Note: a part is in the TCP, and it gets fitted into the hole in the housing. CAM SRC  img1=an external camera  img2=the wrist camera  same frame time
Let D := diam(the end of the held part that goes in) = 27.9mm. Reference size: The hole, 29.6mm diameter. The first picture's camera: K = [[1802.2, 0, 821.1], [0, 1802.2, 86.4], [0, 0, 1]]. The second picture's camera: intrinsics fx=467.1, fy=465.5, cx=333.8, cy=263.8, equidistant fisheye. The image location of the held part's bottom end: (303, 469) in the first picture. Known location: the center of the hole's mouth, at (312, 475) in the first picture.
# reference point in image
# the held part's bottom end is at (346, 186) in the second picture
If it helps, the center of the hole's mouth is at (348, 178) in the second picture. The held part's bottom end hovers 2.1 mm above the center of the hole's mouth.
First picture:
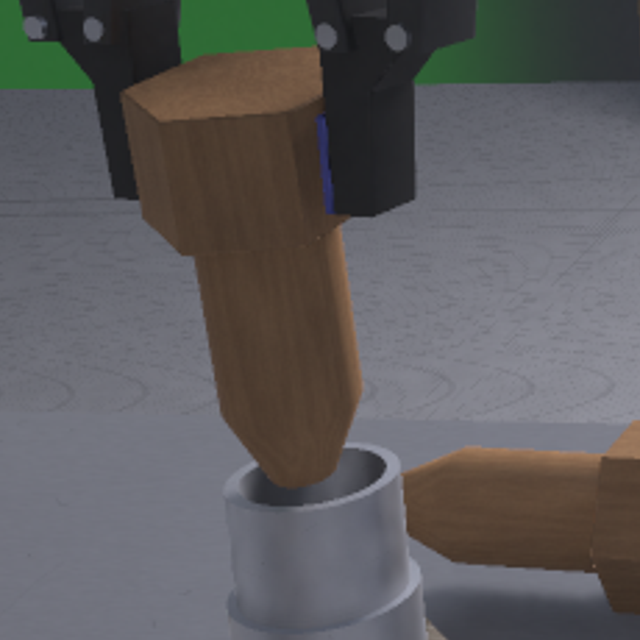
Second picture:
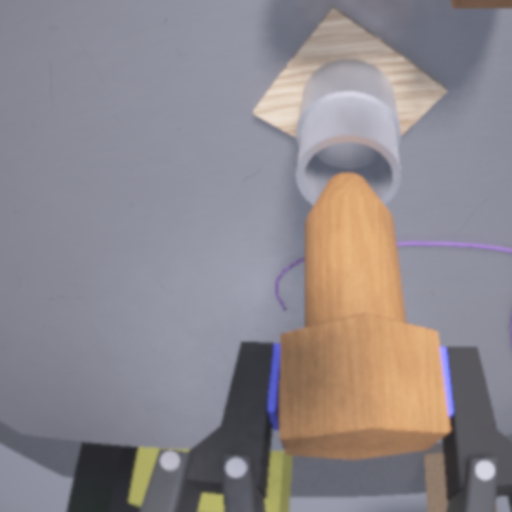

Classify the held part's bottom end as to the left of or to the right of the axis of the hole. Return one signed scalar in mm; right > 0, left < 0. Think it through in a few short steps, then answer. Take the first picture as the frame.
Tip at (303, 469), hole at (312, 475)
Gap along the axis ≈ 2.1 mm
Pushed straight in, it lands at (304, 479)
Its miss has a component of 8.6 px left
Scale that way ≈ 5.12 px/mm
Offset = 8.6 / 5.12 = 1.7 mm
Answer: -1.7
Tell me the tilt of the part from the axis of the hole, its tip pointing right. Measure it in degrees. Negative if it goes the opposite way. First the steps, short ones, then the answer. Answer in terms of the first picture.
Tip at (303, 469)
50 mm back along its center line: (268, 246)
If it were straight, that would be at (277, 233)
The difference has a component of 10.3 px left
At about 5.33 px/mm, that's 10.3 / 5.33 = 1.9 mm
Its rear end leans asin(1.9 / 50) = 2° that way, so its tip points right
Answer: 2
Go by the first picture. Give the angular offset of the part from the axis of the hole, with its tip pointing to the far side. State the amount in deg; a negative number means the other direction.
8
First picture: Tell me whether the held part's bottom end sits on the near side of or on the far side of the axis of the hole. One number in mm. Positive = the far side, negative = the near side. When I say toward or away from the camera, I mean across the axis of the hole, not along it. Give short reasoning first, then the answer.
The first picture: tip at (303, 469), hole at (312, 475)
The second picture: tip at (346, 186), hole at (348, 178)
Let g be the gap along the axis, d the offset away from the first picture's camera, and s the offset to the right in the first picture
s ≈ -1.7 mm
In the first picture it looks 1.5 mm out along the axis: 0.93 g + 0.37 d = 1.5
In the second picture it looks 2.8 mm out along the axis: 0.63 g - 0.61 d - 0.48 s = 2.8
Solving: g = 2.1 mm, d = -1.1 mm
Answer: -1.1
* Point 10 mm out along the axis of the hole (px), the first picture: (307, 429)
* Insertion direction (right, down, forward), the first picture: [0.05, 0.98, 0.20]
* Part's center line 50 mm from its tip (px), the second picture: (355, 323)
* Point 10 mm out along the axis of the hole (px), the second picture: (348, 198)
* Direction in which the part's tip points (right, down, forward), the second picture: [-0.03, -0.84, 0.54]
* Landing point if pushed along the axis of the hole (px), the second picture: (346, 182)
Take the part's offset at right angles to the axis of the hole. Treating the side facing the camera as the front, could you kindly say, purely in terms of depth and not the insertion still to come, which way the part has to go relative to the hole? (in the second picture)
Toward the front
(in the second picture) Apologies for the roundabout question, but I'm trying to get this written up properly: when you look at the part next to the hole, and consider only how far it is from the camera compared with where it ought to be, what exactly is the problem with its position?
It's too far from the camera
